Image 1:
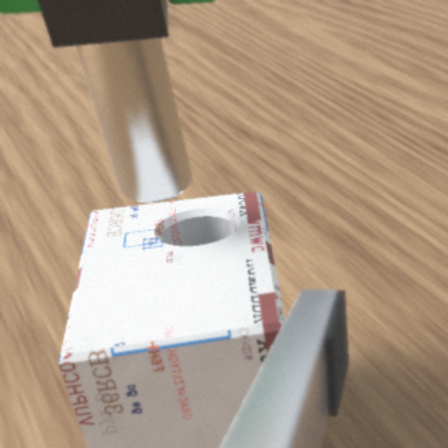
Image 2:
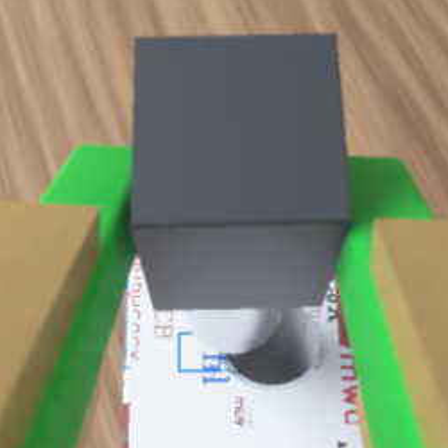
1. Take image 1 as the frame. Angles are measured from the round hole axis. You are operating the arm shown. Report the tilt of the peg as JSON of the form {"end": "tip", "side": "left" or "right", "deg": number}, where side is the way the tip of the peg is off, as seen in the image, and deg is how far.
{"end": "tip", "side": "right", "deg": 2}

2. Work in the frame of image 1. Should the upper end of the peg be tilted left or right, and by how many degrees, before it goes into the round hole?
Right, 2 degrees

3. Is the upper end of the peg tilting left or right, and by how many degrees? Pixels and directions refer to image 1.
Left, 2 degrees

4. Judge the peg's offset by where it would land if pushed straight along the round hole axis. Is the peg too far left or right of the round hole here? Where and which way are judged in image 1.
left

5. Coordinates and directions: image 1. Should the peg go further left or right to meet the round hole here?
right

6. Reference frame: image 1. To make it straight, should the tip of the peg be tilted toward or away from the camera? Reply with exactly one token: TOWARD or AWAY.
TOWARD
